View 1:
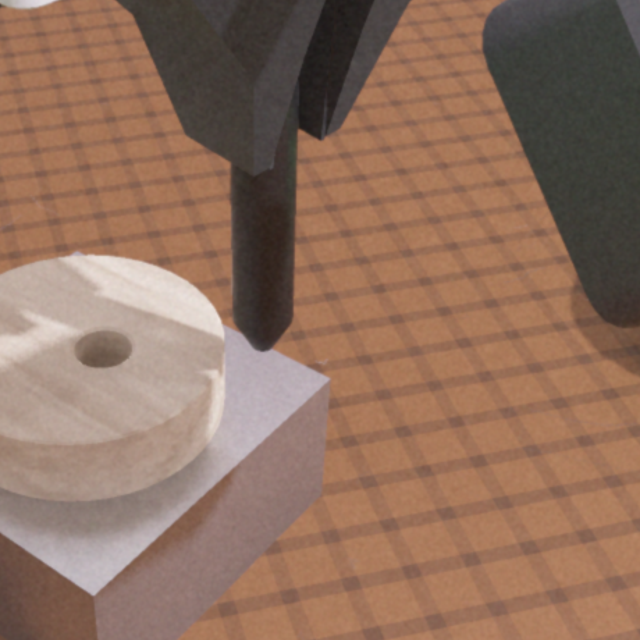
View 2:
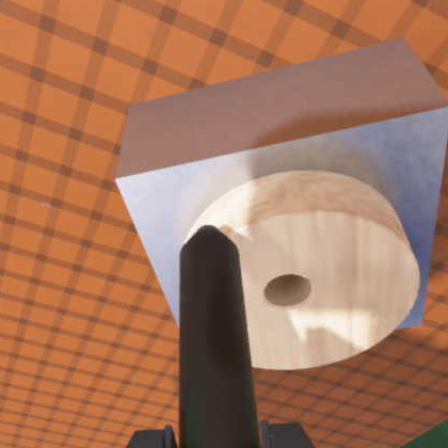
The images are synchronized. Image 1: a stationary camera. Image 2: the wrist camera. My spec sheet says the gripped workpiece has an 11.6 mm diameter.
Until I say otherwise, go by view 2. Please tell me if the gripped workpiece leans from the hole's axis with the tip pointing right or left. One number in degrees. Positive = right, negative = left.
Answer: -1
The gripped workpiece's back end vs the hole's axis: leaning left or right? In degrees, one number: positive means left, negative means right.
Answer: -1
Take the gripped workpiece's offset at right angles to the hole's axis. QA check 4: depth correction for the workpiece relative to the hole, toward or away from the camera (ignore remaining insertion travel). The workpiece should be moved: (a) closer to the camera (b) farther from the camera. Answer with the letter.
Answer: b
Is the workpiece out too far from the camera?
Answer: No
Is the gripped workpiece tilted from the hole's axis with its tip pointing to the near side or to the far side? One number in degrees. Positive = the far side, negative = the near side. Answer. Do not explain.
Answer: 0
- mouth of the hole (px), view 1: (103, 346)
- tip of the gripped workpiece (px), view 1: (262, 344)
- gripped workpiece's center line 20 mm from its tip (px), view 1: (263, 262)
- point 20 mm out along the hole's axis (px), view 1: (97, 267)
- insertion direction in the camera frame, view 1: [0.01, 0.77, 0.64]
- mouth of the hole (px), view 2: (288, 292)
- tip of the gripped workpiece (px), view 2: (207, 233)
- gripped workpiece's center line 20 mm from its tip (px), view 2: (211, 307)
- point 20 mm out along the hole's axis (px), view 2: (298, 358)
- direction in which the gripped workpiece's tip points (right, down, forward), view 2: [0.00, -0.74, 0.67]
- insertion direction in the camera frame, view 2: [0.02, -0.74, 0.67]
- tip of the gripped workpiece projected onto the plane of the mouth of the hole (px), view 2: (207, 210)
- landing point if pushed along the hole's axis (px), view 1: (261, 371)
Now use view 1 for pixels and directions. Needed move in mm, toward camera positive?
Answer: -8.9 mm
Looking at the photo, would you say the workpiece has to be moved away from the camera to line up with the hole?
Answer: Yes
